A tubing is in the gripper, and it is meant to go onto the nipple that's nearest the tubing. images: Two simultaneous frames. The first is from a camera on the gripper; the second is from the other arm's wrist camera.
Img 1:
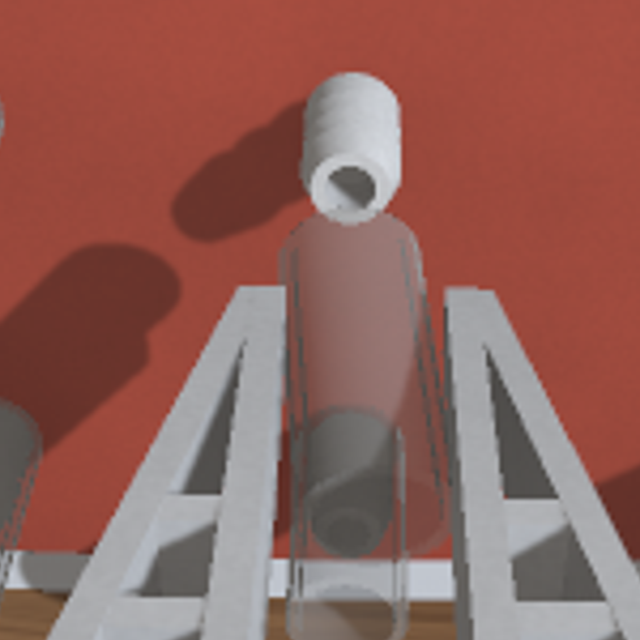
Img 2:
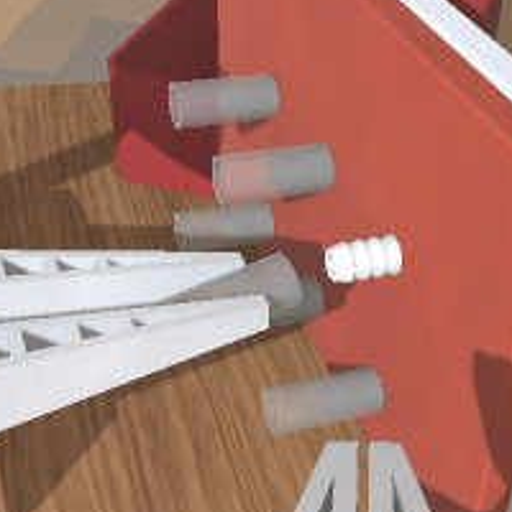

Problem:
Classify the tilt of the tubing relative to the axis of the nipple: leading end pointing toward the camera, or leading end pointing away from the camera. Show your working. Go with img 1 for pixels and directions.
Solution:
If it were straight, the tubing would be seen about 31° from end-on
It's seen about 43° from end-on
Its tail end leans 43 - 31 = 12° away from the camera, so its leading end points toward the camera
=> Toward
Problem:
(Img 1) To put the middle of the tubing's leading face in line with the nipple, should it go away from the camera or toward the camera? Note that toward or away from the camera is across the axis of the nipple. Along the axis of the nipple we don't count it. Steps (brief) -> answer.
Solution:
Img 1: leading end at x=348, y=257, nipple at x=350, y=189
Img 2: leading end at x=291, y=277, nipple at x=330, y=264
Let g be the gap along the axis, d the offset away from img 1's camera, and s the offset to the right in img 1
s ≈ 0.0 mm
In img 1 it looks 5.6 mm out along the axis: 0.48 g + 0.88 d = 5.6
In img 2 it looks 8.7 mm out along the axis: 0.94 g + 0.21 d - 0.27 s = 8.7
Solving: g = 8.9 mm, d = 1.5 mm
=> Toward
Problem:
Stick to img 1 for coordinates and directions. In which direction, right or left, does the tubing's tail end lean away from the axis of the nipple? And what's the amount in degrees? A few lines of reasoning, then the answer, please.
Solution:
Leading end at x=348, y=257
20 mm back along its center line: x=369, y=444
If it were straight, that would be at x=344, y=404
The difference has a component of 26.8 px right
At about 14.01 px/mm, that's 26.8 / 14.01 = 1.9 mm
Its tail end leans asin(1.9 / 20) = 5° that way, so its leading end points left
=> Right, 5 deg
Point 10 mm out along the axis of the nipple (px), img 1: x=348, y=248
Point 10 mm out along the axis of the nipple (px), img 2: x=286, y=272
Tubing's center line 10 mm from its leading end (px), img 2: x=247, y=295
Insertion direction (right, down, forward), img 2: [0.92, -0.20, 0.34]
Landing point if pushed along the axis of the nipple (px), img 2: x=330, y=270
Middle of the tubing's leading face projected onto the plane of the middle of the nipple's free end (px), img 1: x=350, y=204
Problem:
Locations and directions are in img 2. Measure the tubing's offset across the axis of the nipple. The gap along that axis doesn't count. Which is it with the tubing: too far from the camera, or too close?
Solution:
Too far from the camera, 0.9 mm.
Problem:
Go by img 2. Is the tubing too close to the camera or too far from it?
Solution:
Too far
